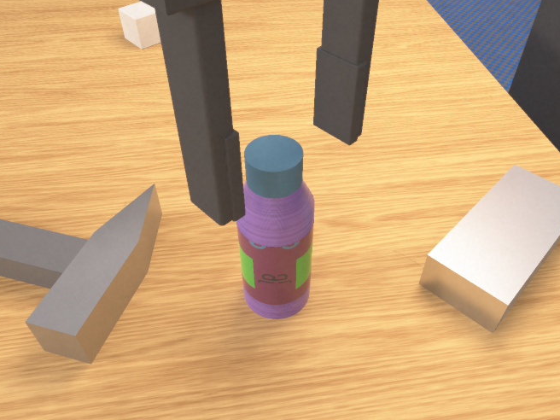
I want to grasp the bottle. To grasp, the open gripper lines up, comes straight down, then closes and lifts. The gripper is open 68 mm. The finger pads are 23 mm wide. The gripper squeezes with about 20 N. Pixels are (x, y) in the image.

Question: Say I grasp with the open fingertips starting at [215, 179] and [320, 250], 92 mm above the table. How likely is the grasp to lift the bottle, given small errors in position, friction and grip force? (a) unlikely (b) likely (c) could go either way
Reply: a
